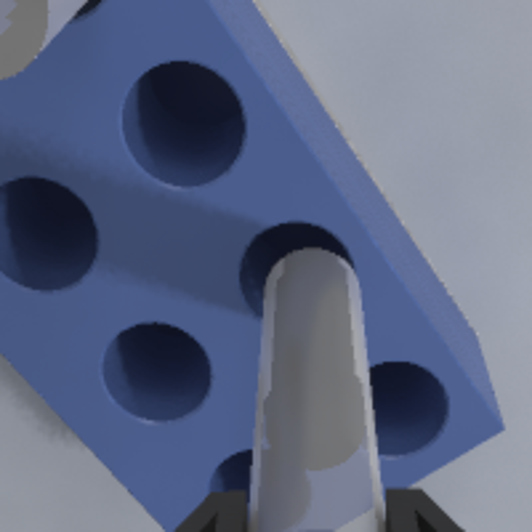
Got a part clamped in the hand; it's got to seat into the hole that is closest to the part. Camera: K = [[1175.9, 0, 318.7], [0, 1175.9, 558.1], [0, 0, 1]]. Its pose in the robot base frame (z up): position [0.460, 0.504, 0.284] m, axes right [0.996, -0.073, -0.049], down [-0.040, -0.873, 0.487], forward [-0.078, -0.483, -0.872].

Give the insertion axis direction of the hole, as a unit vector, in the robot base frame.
[-0.05, 0.09, -0.99]
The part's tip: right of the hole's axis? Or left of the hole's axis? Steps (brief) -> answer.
Tip at (312, 293), hole at (296, 279)
Gap along the axis ≈ 1.8 mm
Pushed straight in, it lands at (312, 289)
Its miss has a component of 16.1 px right
Scale that way ≈ 5.06 px/mm
Offset = 16.1 / 5.06 = 3.2 mm
So: right
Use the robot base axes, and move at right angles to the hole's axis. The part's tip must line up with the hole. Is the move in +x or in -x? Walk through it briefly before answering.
Move right ≈ -3.2 mm, along [1.00, -0.08, -0.06]
Move away from the camera ≈ -2.2 mm, along [-0.08, -0.99, -0.09]
x: -3.2 × 1.0 + -2.2 × -0.08 = -3.0 mm
So: -x
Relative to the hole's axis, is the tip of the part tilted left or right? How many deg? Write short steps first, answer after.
Tip at (312, 293)
50 mm back along its center line: (314, 408)
If it were straight, that would be at (314, 408)
The difference has a component of 0.0 px left
At about 6.19 px/mm, that's 0.0 / 6.19 = 0.0 mm
Its rear end leans asin(0.0 / 50) = 0° that way
So: 0 degrees
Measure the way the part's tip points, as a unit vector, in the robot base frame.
[-0.05, 0.09, -0.99]
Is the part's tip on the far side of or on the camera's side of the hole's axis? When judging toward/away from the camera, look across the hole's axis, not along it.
far side
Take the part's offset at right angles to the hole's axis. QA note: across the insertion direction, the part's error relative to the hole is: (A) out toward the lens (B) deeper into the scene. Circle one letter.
B
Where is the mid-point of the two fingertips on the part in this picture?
(316, 530)
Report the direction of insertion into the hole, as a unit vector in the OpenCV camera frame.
[-0.01, -0.56, 0.83]
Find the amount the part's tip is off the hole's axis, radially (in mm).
3.9 mm
